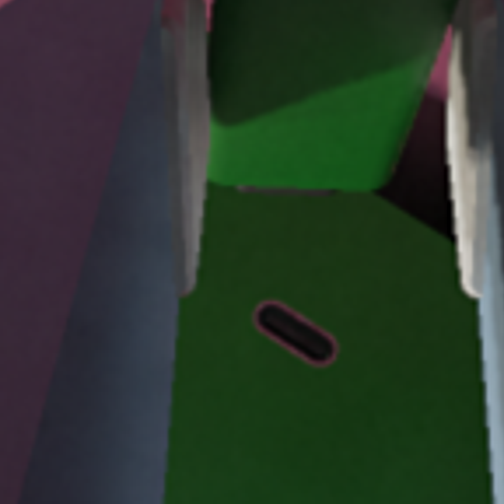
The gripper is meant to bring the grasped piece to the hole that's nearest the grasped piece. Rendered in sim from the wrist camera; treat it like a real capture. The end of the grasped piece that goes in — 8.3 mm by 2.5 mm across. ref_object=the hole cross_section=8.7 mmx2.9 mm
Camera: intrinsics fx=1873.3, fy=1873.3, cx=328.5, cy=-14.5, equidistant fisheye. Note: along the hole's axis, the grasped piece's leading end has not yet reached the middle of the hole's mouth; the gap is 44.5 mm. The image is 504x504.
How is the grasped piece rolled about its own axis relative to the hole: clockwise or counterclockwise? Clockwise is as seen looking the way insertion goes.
counterclockwise
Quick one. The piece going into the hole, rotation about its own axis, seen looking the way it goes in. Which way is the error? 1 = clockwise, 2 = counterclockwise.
2
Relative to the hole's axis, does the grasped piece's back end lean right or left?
right
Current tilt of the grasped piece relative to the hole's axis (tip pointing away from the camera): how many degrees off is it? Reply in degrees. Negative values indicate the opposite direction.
-1
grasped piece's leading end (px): (286, 180)
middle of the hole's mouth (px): (295, 333)
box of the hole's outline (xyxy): [257, 303, 333, 362]
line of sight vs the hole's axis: 15°
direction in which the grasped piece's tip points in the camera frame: [-0.11, 0.46, 0.88]
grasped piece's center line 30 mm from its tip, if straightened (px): (276, 15)
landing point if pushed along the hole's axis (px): (296, 333)
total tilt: 6°
